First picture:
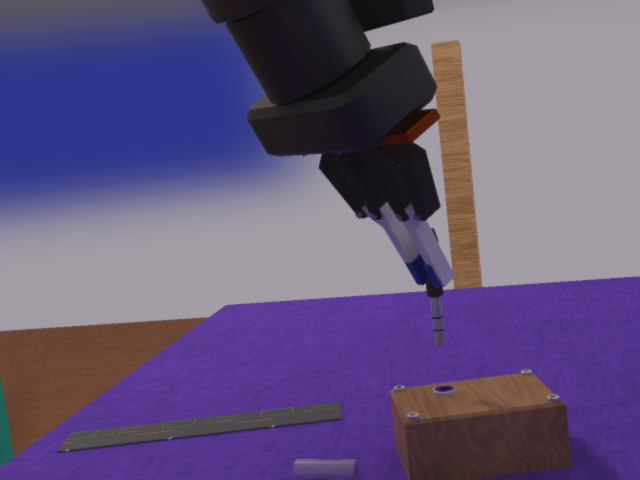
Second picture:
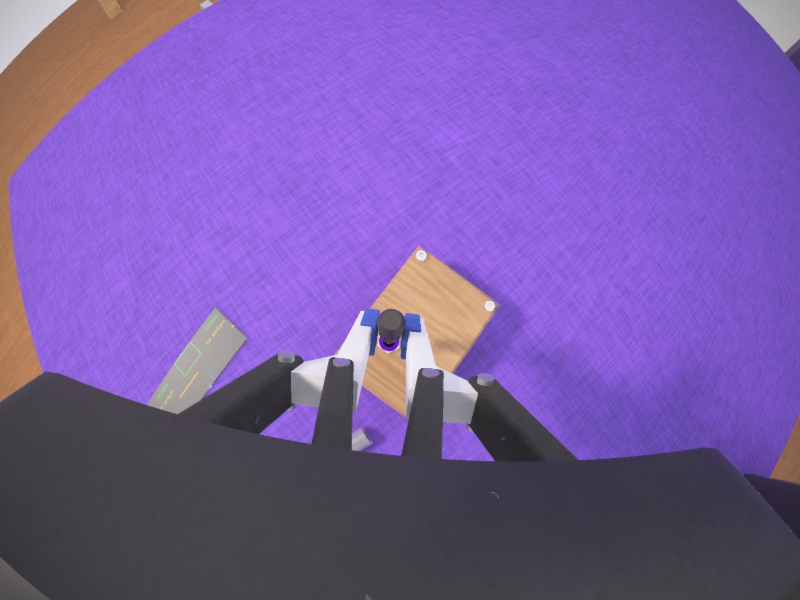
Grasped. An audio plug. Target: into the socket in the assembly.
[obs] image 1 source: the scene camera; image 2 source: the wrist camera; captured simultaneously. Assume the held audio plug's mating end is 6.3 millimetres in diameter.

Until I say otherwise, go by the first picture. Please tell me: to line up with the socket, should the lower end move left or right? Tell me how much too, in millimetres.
0.0 mm
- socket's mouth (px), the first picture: (444, 388)
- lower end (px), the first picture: (440, 345)
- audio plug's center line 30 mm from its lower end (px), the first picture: (435, 294)
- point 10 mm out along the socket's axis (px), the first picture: (442, 372)
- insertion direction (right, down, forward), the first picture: [0.11, 0.99, 0.13]
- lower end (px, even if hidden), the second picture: (389, 337)
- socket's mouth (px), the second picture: (389, 341)
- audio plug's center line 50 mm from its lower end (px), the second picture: (390, 326)
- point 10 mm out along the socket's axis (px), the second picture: (389, 339)
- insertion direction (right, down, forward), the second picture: [-0.04, 0.18, 0.98]
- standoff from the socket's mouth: 26.5 mm
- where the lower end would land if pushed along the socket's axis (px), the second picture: (389, 341)
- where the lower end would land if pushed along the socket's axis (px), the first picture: (444, 388)

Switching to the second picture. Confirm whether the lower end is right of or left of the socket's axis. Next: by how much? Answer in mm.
0.0 mm
